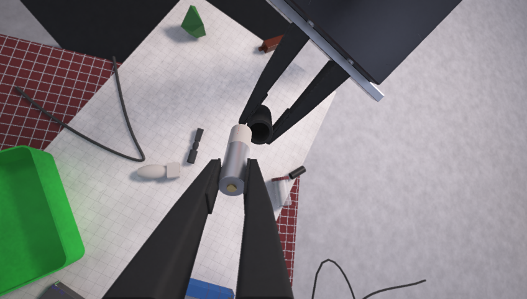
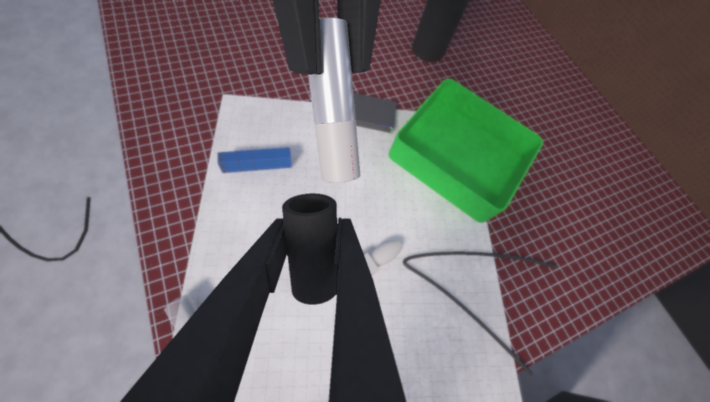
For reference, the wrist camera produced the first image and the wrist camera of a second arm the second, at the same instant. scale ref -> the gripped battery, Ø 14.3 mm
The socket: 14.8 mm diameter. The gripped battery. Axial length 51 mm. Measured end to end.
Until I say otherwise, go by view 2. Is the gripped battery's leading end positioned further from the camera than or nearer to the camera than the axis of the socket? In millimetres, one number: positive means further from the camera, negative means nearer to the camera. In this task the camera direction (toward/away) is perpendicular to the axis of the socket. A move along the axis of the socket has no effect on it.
4

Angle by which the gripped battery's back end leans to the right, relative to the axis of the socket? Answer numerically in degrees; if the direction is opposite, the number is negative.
-4

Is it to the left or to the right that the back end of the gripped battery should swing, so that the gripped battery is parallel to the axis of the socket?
Right

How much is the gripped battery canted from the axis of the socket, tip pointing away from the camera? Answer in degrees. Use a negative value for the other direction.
-9

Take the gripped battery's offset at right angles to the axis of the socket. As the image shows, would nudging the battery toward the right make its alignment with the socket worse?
Yes

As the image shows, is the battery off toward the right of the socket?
Yes
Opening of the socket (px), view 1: [259, 132]
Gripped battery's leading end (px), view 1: [241, 132]
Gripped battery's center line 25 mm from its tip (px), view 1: [237, 155]
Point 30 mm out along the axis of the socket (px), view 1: [258, 151]
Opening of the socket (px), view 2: [309, 203]
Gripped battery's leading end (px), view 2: [341, 178]
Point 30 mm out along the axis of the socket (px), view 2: [303, 118]
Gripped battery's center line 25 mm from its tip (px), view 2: [333, 106]
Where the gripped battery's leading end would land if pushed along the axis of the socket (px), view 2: [341, 197]
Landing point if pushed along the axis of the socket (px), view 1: [242, 128]
